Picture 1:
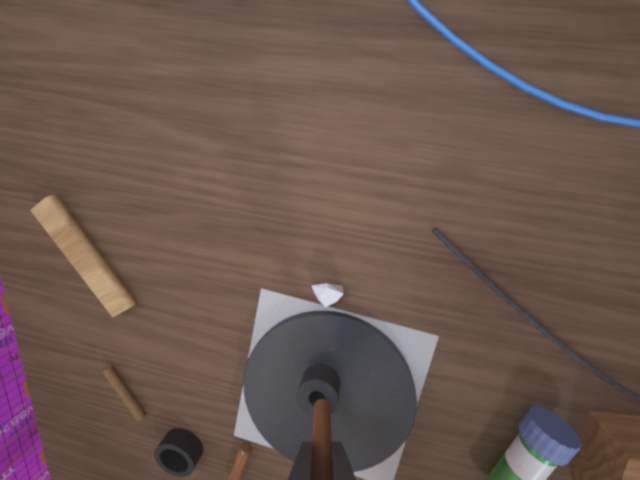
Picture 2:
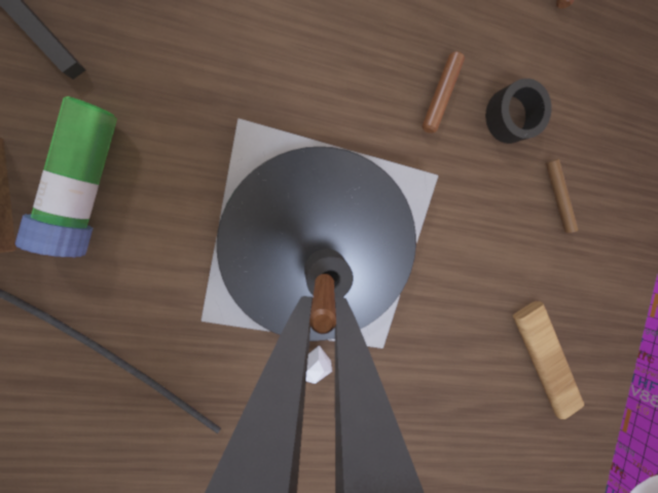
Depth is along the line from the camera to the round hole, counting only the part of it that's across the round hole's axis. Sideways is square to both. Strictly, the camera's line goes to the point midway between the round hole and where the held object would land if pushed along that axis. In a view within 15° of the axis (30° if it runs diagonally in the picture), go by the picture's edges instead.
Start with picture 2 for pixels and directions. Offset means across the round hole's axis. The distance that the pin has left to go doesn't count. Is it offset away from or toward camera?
Toward
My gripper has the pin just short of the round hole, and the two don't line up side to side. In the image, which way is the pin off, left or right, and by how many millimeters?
Left, 3.2 mm
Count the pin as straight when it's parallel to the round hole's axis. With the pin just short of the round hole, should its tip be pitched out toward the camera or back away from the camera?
Out toward the camera
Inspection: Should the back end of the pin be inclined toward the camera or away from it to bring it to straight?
The back end should be inclined 7° away from the camera.
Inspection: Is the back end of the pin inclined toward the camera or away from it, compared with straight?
The back end is inclined 7° toward the camera.
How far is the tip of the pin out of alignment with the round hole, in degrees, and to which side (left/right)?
6 degrees, right
